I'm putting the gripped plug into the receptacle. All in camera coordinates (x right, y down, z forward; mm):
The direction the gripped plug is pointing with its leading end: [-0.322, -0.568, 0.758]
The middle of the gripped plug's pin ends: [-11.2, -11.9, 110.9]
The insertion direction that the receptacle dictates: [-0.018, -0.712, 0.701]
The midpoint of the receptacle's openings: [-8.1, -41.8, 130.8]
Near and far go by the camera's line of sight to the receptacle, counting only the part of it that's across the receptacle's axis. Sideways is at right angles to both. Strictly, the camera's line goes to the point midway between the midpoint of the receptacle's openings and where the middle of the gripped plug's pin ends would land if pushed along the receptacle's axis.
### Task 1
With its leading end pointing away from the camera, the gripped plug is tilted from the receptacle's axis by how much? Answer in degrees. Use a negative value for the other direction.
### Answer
10.6
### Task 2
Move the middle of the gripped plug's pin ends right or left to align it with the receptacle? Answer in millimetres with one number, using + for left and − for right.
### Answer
-3.0
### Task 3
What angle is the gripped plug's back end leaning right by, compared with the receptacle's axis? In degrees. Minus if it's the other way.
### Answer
16.7
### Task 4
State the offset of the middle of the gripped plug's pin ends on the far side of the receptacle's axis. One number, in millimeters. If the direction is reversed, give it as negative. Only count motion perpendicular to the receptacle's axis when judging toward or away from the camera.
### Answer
7.2
